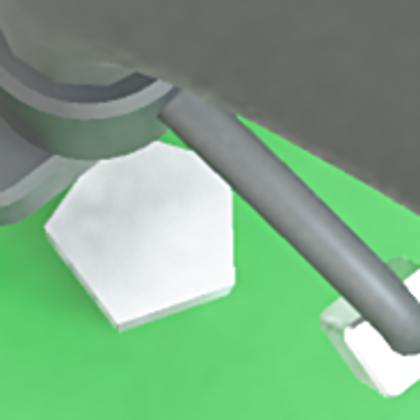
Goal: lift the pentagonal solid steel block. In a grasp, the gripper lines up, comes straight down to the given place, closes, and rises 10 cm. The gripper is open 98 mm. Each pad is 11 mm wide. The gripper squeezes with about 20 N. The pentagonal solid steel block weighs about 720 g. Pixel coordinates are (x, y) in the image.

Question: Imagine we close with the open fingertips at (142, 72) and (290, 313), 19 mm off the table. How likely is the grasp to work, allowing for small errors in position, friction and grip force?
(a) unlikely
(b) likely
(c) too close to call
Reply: a
